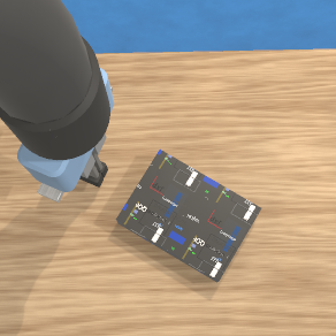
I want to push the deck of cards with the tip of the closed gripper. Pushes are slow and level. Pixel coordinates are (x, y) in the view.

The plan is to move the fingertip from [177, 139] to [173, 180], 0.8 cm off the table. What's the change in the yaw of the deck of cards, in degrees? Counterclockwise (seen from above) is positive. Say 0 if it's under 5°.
13
